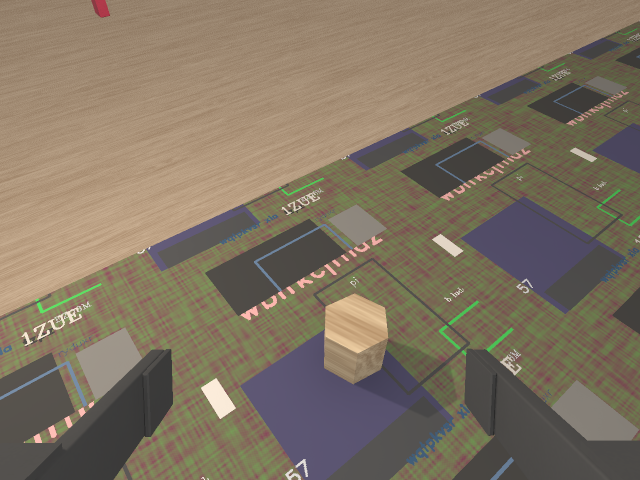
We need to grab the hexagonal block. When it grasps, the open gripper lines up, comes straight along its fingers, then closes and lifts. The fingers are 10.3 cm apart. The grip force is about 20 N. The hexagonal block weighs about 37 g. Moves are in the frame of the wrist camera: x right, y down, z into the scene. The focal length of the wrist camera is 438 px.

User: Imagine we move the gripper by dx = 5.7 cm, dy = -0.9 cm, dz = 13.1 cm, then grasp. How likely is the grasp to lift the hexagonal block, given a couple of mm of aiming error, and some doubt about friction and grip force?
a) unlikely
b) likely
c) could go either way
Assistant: a

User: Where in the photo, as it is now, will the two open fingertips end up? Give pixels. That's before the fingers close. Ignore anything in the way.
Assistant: (328, 300) and (485, 300)

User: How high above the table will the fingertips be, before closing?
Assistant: 5.8 cm

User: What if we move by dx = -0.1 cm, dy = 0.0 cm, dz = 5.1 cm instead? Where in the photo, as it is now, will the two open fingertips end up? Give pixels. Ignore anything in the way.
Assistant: (206, 342) and (426, 342)
